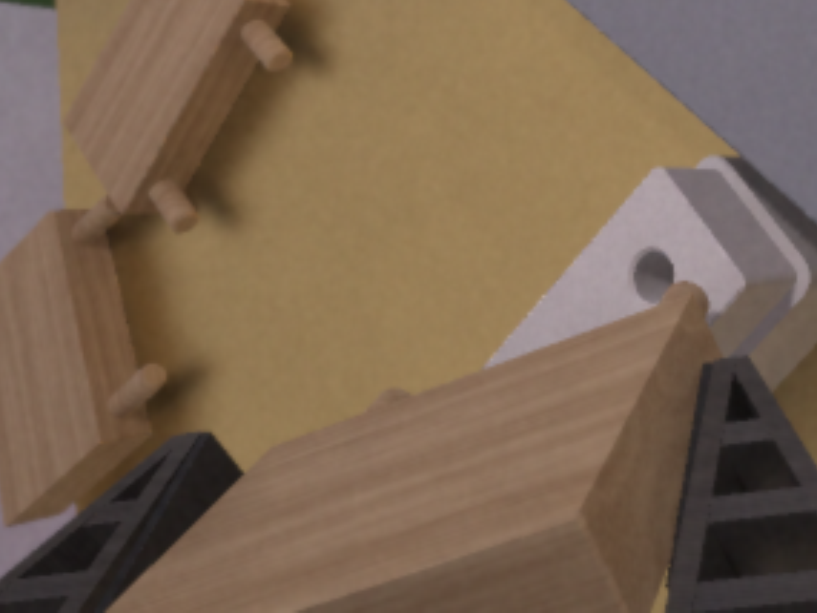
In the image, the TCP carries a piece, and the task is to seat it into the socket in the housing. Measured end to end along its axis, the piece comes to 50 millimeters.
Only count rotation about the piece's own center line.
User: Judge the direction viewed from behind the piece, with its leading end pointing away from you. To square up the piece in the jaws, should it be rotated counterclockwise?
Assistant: no
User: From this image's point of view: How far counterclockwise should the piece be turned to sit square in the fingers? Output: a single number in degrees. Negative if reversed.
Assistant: -11
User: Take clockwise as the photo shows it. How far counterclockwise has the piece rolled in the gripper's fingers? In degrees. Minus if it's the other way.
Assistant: 11
